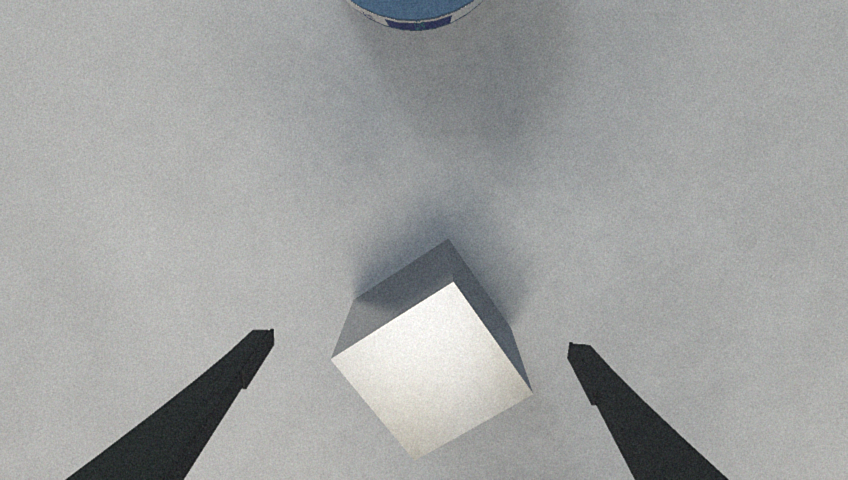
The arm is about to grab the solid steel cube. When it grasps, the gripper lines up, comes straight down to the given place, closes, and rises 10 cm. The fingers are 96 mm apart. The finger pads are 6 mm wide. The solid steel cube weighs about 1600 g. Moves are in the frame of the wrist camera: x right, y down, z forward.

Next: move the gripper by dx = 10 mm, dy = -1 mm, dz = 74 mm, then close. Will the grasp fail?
Yes

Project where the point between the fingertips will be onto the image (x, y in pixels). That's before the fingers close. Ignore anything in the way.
(442, 308)

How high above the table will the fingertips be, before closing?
19 mm

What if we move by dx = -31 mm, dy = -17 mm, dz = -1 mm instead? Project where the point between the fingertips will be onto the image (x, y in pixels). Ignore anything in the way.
(326, 292)

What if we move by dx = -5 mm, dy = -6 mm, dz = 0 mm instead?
(405, 326)
